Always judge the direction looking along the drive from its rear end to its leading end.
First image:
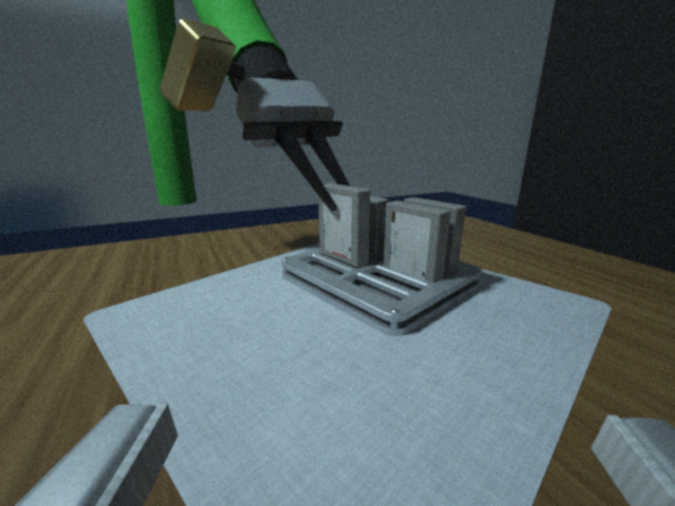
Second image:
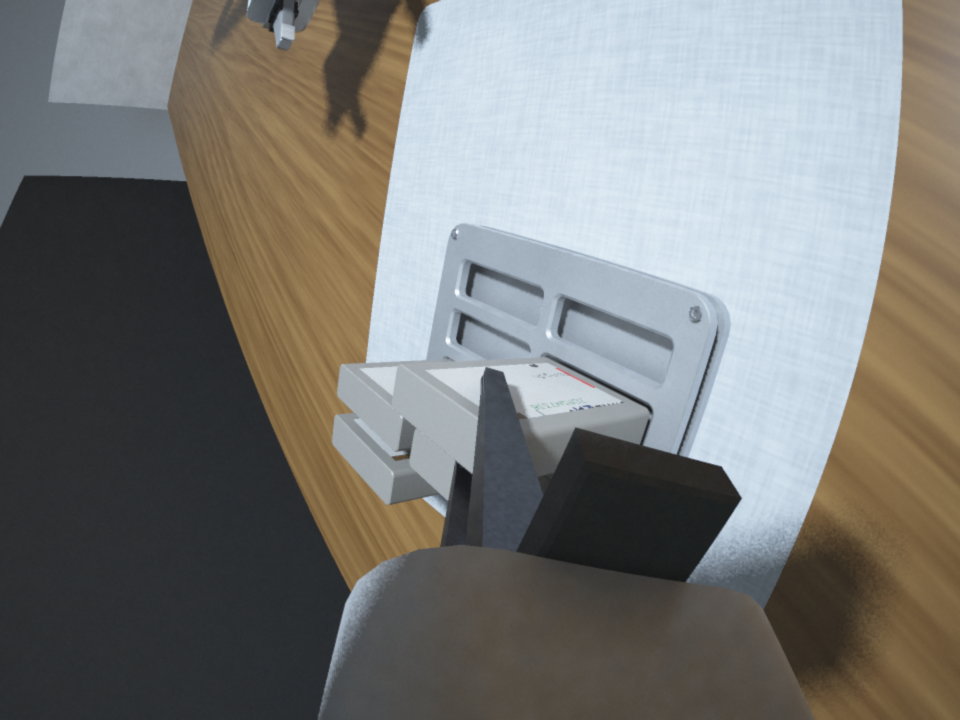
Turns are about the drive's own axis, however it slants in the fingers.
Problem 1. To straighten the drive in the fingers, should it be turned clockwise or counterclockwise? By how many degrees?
clockwise, 8°
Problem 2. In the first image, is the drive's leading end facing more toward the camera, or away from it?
away
